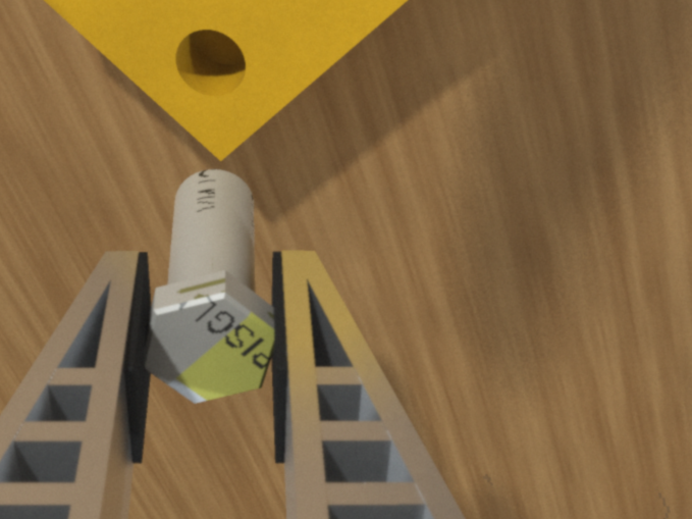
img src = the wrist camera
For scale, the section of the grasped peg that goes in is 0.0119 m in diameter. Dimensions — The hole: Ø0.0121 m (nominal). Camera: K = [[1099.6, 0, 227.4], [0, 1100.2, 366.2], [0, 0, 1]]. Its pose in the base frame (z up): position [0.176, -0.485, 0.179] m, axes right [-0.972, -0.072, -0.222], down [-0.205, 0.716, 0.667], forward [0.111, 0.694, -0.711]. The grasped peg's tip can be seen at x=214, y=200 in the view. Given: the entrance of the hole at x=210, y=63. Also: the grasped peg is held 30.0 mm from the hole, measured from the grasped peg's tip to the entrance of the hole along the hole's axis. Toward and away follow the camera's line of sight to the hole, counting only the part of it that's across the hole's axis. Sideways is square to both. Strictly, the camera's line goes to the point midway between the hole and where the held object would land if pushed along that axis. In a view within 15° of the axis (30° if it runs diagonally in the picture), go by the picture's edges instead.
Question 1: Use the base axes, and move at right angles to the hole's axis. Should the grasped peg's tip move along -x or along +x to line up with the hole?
+x
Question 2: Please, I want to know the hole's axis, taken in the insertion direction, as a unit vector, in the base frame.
[0.00, 0.00, -1.00]
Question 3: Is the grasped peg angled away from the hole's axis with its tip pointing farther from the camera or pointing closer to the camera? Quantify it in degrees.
farther, 8.3 degrees
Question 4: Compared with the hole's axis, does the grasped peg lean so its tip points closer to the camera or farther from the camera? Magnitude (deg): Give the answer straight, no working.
farther, 8.3 degrees
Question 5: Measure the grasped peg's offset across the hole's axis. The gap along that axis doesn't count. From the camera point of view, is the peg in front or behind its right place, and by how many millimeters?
Behind, 3 mm
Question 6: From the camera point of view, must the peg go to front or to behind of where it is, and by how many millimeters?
To front, 3 mm
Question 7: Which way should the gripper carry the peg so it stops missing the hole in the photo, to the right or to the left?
It should carry it to the left.
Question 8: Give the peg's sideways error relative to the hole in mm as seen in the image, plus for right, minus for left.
+9 mm
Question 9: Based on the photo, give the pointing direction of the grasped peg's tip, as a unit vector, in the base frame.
[0.21, 0.08, -0.97]
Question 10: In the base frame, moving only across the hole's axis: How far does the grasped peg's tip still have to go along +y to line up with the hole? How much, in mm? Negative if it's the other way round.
-6
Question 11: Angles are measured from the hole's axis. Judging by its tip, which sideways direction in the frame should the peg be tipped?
Right
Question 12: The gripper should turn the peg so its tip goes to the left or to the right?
So the tip goes to the right.
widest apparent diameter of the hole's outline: 73 px
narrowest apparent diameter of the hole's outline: 63 px
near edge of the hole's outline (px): x=223, y=33
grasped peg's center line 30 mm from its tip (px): x=210, y=319
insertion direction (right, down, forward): [0.22, -0.67, 0.71]
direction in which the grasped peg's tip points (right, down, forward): [0.01, -0.63, 0.77]
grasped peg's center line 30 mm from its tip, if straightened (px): x=162, y=327
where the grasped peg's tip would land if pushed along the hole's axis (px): x=254, y=101
